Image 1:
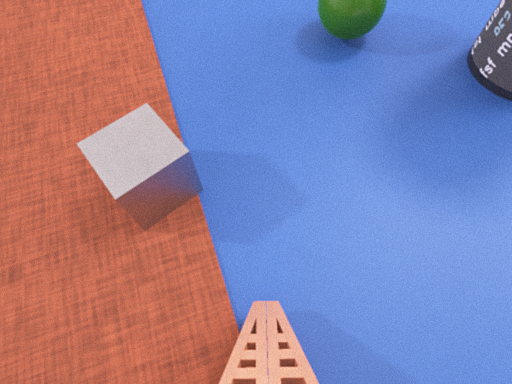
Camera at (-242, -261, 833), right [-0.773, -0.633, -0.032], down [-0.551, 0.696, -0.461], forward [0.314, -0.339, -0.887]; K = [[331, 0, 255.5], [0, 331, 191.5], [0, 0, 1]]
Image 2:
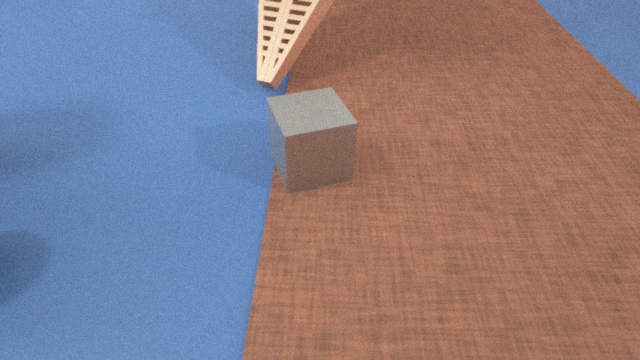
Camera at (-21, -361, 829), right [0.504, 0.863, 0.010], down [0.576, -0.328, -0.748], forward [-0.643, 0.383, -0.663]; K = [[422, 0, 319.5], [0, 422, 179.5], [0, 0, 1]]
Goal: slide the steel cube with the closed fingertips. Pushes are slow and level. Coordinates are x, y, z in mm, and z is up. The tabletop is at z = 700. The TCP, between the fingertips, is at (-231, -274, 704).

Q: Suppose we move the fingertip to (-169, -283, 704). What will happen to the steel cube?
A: It slides along with almost no turn.

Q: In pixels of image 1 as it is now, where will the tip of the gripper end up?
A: (168, 199)
